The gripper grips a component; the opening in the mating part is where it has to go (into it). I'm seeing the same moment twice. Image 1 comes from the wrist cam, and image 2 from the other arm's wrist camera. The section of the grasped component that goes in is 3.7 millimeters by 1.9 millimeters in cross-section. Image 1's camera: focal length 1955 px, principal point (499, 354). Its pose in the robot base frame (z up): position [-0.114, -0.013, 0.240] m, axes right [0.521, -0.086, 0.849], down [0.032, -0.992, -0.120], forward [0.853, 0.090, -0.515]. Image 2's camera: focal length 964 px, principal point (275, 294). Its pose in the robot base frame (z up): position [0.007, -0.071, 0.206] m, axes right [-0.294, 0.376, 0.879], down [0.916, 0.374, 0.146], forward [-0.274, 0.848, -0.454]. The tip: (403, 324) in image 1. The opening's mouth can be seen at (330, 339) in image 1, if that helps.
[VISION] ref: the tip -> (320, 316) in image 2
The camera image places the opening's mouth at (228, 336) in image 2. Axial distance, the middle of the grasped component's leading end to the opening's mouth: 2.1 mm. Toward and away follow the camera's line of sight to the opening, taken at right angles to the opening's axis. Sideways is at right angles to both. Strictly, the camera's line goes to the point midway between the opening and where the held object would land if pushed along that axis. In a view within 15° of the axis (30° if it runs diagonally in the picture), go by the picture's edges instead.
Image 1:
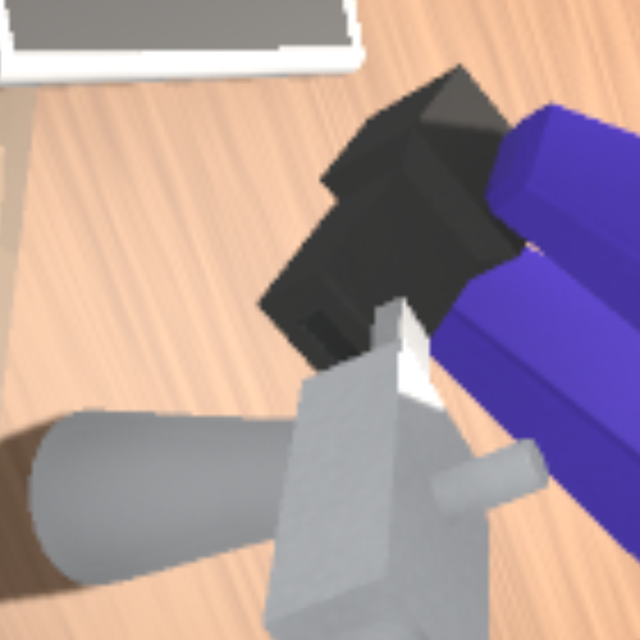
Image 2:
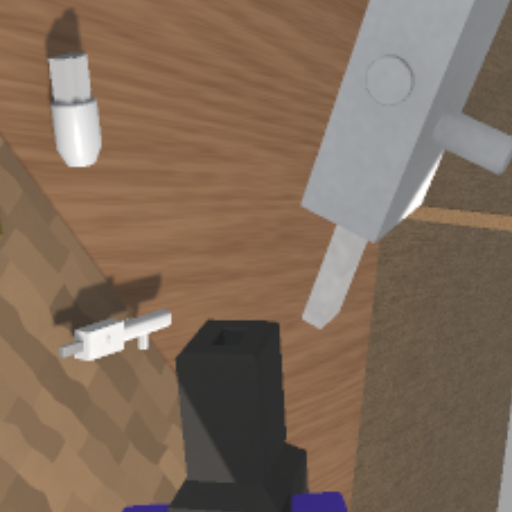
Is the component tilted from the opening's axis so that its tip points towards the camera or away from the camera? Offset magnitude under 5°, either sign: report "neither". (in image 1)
Away

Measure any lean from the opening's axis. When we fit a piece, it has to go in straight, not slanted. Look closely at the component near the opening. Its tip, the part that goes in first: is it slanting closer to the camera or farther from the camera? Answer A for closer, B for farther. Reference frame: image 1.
B

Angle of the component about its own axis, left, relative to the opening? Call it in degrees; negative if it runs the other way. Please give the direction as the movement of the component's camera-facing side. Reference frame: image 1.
-14

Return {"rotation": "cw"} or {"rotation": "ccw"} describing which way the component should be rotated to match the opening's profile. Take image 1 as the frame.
{"rotation": "ccw"}

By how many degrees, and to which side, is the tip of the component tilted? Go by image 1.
16° to the left

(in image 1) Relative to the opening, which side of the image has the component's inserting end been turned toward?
Left

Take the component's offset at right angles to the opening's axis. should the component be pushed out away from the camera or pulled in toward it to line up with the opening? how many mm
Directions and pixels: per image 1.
pushed out away from the camera, 7.6 mm

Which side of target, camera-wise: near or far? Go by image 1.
Near.
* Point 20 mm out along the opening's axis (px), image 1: (177, 552)
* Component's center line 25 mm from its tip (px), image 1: (385, 590)
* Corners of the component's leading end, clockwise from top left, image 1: (375, 307), (402, 295), (430, 340), (403, 352)
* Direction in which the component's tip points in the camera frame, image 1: [0.00, -0.55, 0.83]
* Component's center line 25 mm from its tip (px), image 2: (429, 34)
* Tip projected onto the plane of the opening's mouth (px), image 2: (321, 339)
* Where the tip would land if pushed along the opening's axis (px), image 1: (417, 303)
